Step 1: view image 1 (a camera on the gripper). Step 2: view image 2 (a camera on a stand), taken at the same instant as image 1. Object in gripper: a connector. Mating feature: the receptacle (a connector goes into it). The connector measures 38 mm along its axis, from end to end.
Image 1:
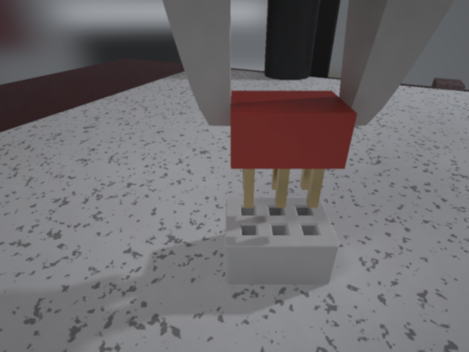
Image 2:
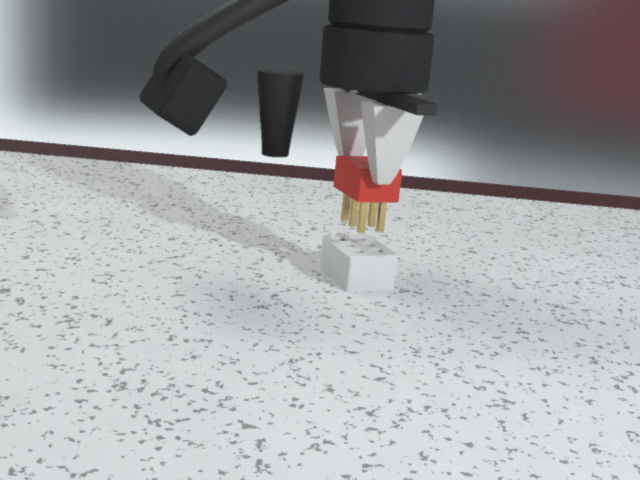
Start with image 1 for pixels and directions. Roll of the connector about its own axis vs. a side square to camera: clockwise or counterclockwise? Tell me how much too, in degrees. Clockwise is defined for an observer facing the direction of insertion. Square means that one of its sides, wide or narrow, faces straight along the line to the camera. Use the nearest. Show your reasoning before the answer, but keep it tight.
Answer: Across its leading end, its midline runs from [243, 195] to [312, 195]
Square to the camera, that would run from [243, 192] to [313, 199]
So it's rolled about 10° counterclockwise
=> Counterclockwise, 10°
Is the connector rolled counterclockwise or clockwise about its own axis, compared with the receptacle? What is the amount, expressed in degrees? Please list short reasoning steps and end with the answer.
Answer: Across its leading end, its midline runs from [243, 195] to [312, 195]
Matched to the receptacle, that would run from [243, 195] to [312, 195]
So it's rolled about 0°
=> 0°
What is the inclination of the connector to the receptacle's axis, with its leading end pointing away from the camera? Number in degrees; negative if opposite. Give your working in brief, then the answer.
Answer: If it were straight, the connector would be seen about 55° from end-on
It's seen about 56° from end-on
Its rear end leans 56 - 55 = 1° farther from the camera, so its leading end points closer to the camera
=> -1
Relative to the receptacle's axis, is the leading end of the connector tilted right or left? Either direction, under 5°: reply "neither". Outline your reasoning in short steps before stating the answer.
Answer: Leading end at [278, 195]
30 mm back along its center line: [284, 123]
If it were straight, that would be at [284, 123]
The difference has a component of 0.0 px right
At about 2.96 px/mm, that's 0.0 / 2.96 = 0.0 mm
Its rear end leans asin(0.0 / 30) = 0° that way
=> neither
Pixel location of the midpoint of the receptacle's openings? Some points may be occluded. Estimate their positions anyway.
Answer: [277, 219]
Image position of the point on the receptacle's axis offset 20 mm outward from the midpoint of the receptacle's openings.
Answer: [281, 177]
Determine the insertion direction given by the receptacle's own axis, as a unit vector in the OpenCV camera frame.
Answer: [0.00, 0.86, 0.52]
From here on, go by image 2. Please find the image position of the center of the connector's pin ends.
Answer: [361, 226]
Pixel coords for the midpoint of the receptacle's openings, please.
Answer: [359, 244]
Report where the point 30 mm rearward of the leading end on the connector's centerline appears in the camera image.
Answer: [367, 176]
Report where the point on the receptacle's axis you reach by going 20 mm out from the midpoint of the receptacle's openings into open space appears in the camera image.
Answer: [362, 211]
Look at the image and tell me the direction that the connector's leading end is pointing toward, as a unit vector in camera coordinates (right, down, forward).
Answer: [-0.08, 0.95, 0.29]
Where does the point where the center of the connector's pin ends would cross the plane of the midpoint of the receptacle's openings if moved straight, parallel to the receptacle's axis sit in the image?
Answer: [360, 244]
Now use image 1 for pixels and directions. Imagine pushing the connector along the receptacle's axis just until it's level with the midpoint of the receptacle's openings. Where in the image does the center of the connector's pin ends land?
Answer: [275, 217]
